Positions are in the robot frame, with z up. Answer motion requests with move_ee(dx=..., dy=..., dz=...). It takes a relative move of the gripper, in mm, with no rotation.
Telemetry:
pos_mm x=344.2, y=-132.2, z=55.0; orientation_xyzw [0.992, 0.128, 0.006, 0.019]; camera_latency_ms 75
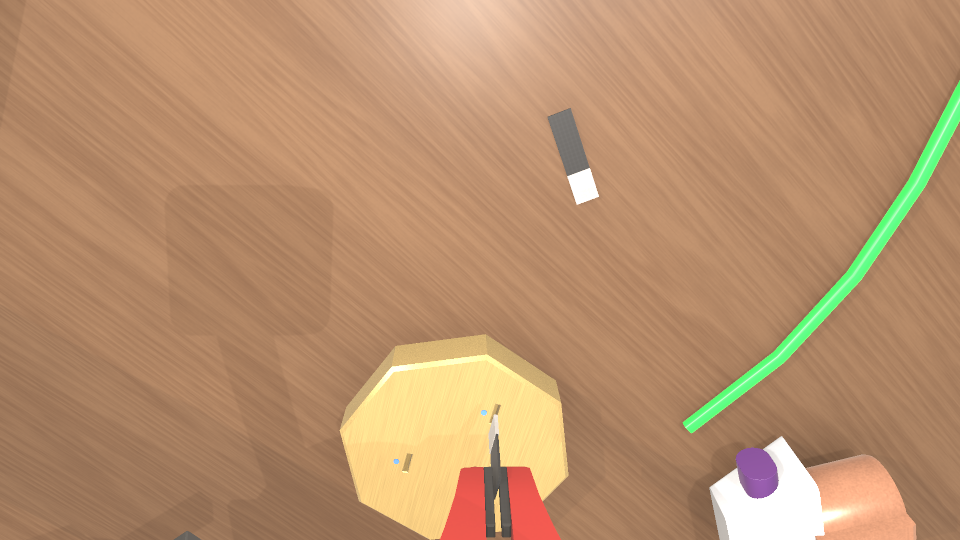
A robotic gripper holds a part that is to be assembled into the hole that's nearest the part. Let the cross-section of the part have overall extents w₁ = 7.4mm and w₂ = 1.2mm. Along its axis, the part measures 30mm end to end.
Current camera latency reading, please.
75 ms
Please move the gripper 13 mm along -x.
move_ee(dx=-13.0, dy=0.0, dz=0.0)
